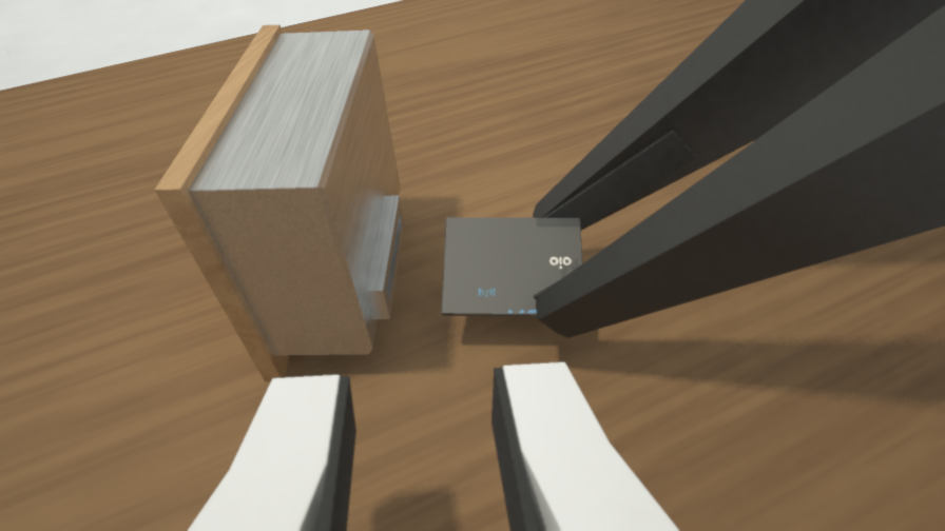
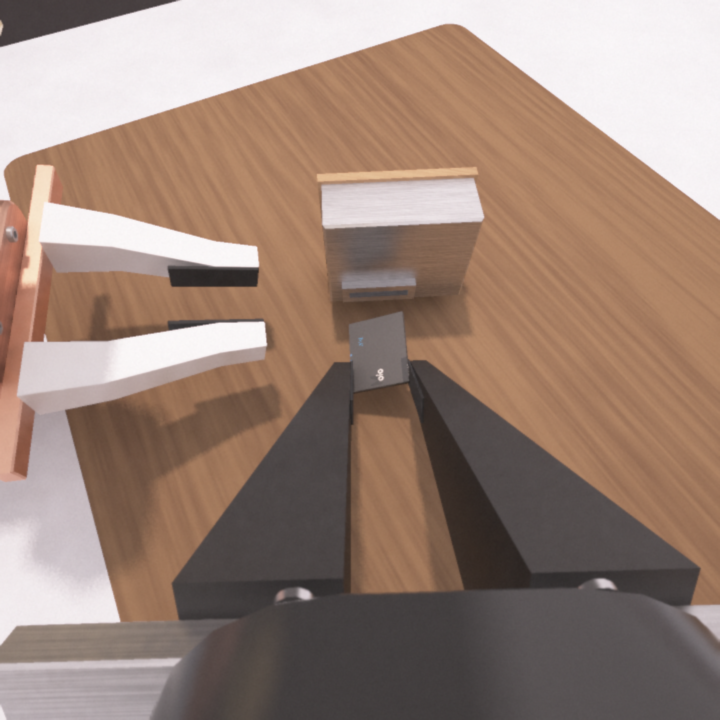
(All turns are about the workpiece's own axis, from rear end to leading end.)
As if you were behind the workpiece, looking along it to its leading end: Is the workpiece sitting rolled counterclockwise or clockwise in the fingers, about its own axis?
Counterclockwise
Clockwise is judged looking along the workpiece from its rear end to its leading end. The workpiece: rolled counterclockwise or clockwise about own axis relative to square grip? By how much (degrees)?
Counterclockwise, 22°
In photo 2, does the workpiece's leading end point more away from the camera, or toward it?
Away
